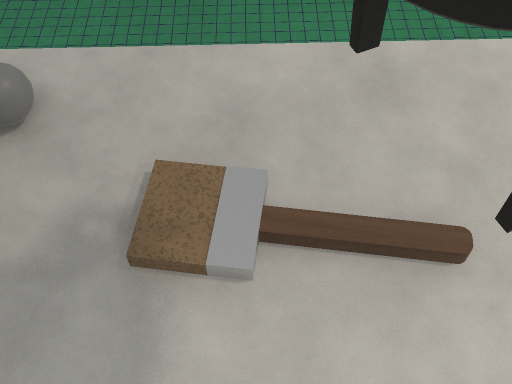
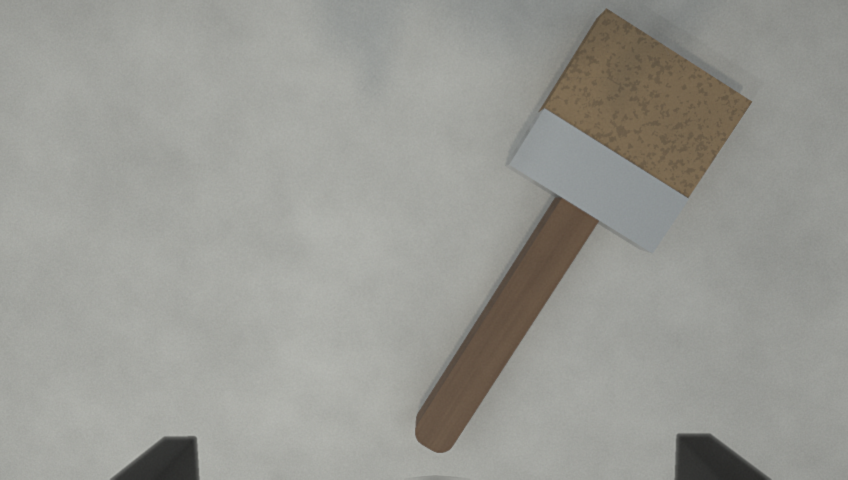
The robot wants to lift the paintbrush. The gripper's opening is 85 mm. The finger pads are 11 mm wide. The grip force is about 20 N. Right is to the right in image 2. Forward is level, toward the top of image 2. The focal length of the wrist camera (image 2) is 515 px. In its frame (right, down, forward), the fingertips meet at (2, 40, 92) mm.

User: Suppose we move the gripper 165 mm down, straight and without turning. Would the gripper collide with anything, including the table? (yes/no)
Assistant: yes

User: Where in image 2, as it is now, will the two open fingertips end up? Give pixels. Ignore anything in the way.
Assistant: (347, 286) and (518, 285)
